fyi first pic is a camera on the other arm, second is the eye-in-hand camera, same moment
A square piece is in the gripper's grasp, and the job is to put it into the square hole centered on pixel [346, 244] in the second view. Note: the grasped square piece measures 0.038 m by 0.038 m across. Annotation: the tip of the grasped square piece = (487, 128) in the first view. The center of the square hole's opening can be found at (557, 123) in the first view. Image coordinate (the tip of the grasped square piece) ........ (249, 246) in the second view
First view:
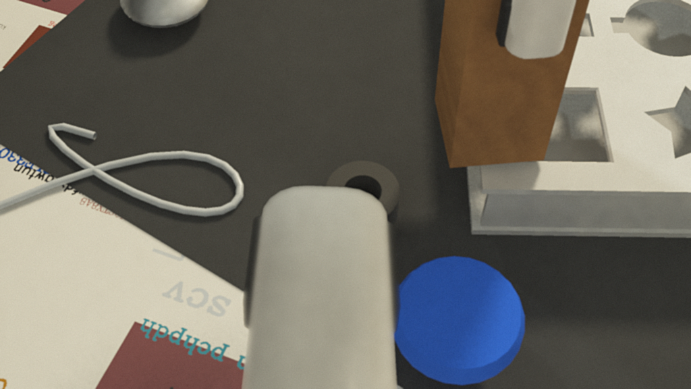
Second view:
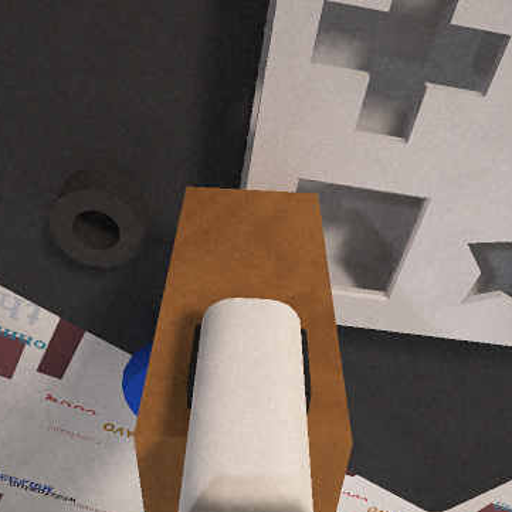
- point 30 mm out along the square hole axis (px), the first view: (574, 74)
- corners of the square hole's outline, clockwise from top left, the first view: (507, 88), (596, 89), (611, 160), (516, 159)
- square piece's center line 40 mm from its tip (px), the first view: (501, 56)
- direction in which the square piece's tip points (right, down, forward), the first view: [0.02, 0.60, 0.80]
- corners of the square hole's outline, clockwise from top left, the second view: (298, 181), (426, 200), (386, 298), (274, 283)
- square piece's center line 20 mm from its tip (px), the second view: (248, 284)
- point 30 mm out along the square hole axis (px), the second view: (357, 308)
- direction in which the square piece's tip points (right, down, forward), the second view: [0.00, -0.66, 0.75]
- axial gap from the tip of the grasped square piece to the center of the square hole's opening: 1.4 mm
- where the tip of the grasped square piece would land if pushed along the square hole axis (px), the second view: (249, 243)
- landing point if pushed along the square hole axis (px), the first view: (487, 130)
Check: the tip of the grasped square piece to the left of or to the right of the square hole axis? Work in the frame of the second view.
left
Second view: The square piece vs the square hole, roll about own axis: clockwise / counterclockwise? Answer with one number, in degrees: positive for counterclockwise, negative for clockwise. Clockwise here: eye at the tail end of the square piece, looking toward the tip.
6
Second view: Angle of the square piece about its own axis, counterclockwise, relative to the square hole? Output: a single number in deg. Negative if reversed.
6
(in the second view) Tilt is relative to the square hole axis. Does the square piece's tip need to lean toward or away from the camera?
It needs to lean toward the camera.
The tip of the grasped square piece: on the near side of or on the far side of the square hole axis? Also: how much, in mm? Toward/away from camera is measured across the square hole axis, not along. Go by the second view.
near side, 3.5 mm
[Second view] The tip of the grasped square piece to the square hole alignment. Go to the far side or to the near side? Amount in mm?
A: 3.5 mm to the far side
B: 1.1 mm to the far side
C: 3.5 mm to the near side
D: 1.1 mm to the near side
A
